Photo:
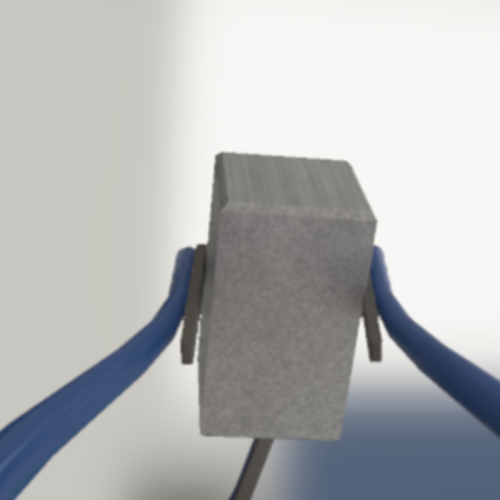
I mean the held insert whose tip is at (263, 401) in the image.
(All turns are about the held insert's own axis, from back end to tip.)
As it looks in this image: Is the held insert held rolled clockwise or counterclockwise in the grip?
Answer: counterclockwise
